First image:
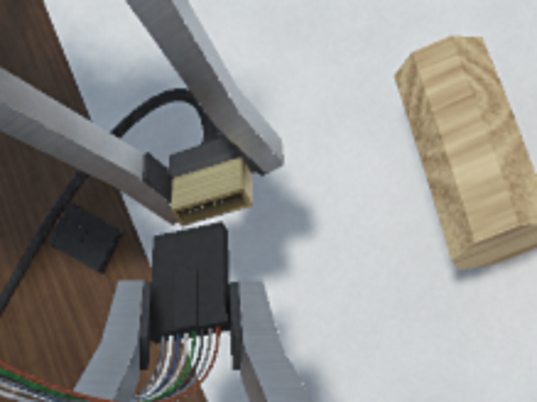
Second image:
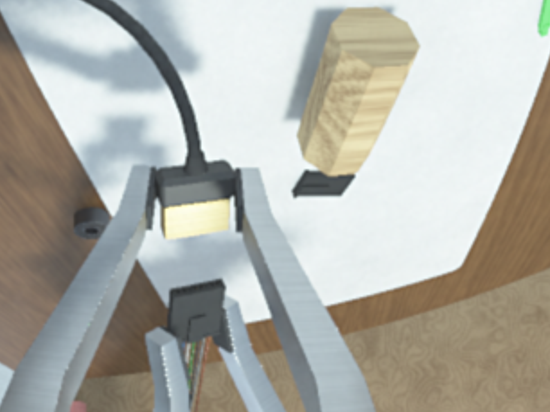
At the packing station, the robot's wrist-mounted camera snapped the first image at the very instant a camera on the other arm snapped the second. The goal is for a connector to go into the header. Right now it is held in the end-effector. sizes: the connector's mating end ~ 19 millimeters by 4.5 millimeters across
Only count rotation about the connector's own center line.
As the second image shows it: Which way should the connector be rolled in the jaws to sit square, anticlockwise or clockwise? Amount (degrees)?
Anticlockwise, 21°

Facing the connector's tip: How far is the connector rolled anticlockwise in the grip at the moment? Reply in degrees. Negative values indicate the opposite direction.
-21

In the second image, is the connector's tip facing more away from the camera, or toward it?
Toward
